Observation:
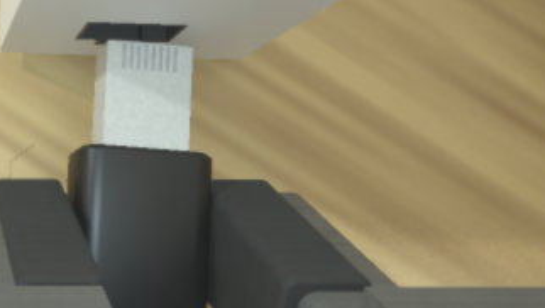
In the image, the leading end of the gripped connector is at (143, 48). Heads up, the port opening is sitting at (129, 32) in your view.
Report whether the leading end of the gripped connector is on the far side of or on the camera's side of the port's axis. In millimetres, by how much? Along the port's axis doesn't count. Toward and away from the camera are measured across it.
2.8 mm to the far side

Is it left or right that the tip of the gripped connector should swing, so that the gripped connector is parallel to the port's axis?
Left

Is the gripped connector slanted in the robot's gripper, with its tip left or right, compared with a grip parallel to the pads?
Right
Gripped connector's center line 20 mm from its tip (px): (136, 189)
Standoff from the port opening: 1.6 mm
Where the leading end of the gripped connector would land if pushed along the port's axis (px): (143, 37)
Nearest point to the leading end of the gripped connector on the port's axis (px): (129, 44)
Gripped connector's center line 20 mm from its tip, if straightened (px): (143, 190)
